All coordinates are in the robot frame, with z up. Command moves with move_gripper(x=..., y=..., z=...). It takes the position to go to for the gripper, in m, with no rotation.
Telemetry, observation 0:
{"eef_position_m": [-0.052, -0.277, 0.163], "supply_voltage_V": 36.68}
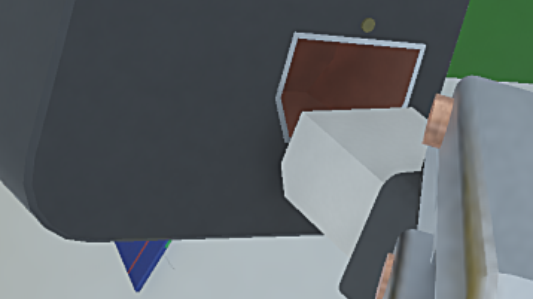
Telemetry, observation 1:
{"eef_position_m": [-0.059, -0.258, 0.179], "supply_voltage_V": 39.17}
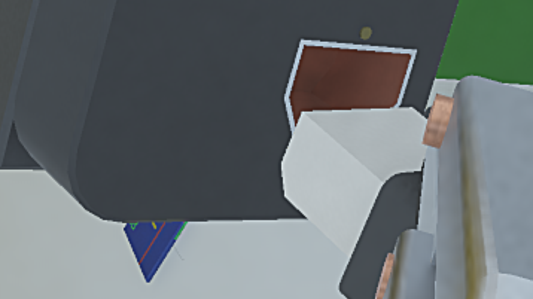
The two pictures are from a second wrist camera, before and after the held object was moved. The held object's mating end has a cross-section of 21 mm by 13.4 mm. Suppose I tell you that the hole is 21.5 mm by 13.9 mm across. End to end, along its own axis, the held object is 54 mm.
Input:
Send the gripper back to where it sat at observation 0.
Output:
move_gripper(x=-0.052, y=-0.277, z=0.163)
